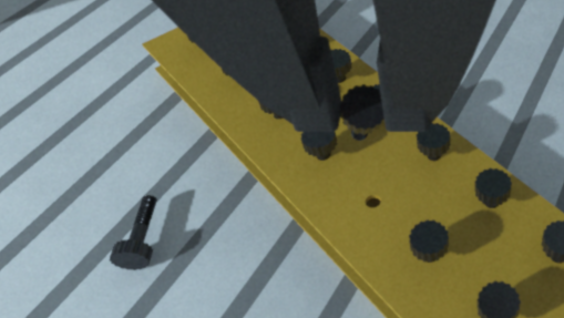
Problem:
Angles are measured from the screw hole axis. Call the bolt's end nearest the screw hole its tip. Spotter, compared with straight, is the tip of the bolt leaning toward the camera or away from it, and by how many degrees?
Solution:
Away from the camera, 28°
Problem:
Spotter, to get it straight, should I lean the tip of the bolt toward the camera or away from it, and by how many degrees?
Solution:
Toward the camera, 28°
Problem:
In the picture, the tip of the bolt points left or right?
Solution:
left
